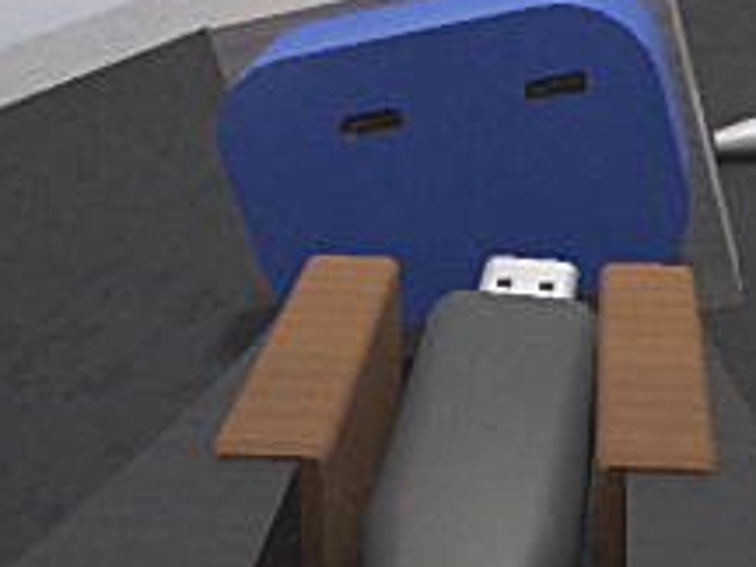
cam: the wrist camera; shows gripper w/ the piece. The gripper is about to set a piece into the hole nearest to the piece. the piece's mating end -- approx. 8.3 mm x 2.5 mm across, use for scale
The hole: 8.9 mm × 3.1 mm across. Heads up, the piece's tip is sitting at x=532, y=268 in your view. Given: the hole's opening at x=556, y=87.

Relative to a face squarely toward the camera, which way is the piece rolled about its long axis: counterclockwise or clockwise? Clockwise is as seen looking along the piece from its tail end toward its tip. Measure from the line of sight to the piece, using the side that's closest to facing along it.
counterclockwise
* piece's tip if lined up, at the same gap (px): x=511, y=283
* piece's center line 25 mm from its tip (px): x=473, y=533
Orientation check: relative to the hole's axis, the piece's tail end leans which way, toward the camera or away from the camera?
away
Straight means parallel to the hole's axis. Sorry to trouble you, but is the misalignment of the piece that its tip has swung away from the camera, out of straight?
No
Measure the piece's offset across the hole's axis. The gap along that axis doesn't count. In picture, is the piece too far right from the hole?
Yes
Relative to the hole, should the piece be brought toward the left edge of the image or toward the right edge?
It should be brought toward the left edge.
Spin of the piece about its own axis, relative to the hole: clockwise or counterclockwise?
clockwise
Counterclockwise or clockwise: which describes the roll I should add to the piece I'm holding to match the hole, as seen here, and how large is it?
Counterclockwise, 15°.
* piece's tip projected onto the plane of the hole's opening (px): x=571, y=76
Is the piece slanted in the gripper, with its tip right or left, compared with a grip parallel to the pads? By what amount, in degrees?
right, 5°
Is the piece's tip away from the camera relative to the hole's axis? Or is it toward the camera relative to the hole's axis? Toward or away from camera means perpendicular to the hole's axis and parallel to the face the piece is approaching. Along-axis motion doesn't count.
toward
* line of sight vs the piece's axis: 43°
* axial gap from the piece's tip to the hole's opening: 39 mm
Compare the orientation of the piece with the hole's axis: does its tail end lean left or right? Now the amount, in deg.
left, 1°
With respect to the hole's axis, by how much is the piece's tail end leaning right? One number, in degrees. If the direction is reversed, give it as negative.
-1
